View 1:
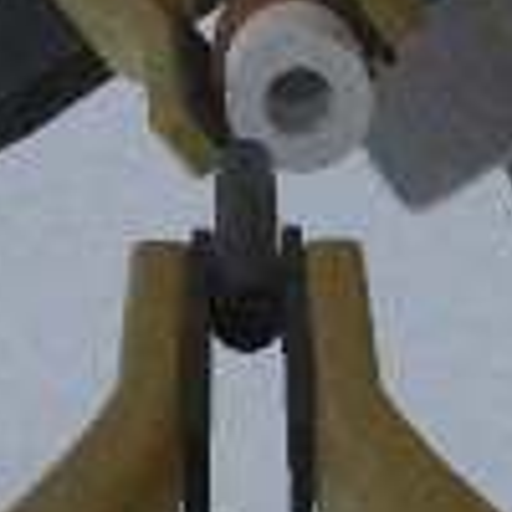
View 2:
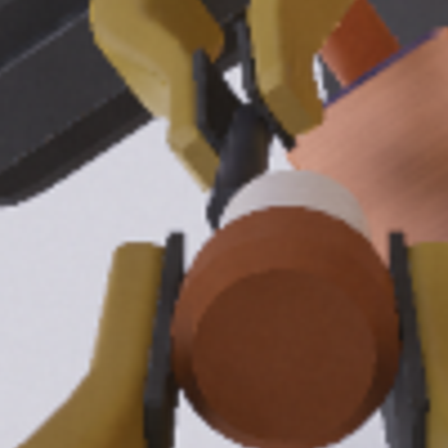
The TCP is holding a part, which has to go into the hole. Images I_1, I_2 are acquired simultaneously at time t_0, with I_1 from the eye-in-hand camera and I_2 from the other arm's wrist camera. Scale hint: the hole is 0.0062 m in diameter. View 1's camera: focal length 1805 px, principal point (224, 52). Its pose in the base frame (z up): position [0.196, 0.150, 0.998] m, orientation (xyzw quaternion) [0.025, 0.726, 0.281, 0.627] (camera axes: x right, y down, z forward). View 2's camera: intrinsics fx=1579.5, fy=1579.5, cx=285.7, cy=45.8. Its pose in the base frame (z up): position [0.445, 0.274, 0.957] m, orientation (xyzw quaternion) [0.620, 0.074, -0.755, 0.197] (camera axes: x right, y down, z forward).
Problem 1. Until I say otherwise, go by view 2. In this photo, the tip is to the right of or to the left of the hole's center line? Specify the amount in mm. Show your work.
Tip at (232, 213), hole at (294, 243)
Gap along the axis ≈ 8.4 mm
Pushed straight in, it lands at (225, 243)
Its miss has a component of 68.2 px left
Scale that way ≈ 12.35 px/mm
Offset = 68.2 / 12.35 = 5.5 mm
Answer: 5.5 mm left
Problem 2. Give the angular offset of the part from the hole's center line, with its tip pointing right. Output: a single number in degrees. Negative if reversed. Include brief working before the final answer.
Tip at (232, 213)
30 mm back along its center line: (252, 130)
If it were straight, that would be at (252, 130)
The difference has a component of 0.0 px right
At about 9.54 px/mm, that's 0.0 / 9.54 = 0.0 mm
Its back end leans asin(0.0 / 30) = 0° that way
Answer: 0
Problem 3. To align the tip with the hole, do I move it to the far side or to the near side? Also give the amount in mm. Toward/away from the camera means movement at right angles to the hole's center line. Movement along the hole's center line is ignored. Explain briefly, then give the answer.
Tip at (232, 213), hole at (294, 243)
Gap along the axis ≈ 8.4 mm
Pushed straight in, it lands at (225, 243)
Its miss has a component of 11.3 px to the far side
Scale that way ≈ 11.83 px/mm
Offset = 11.3 / 11.83 = 1.0 mm
Answer: 1.0 mm to the near side
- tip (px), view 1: (245, 165)
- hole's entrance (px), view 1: (299, 102)
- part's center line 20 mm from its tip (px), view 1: (246, 245)
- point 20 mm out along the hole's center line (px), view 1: (308, 168)
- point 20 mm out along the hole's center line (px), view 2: (300, 177)
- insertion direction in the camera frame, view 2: [-0.03, 0.19, -0.98]
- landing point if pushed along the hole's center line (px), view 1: (245, 138)
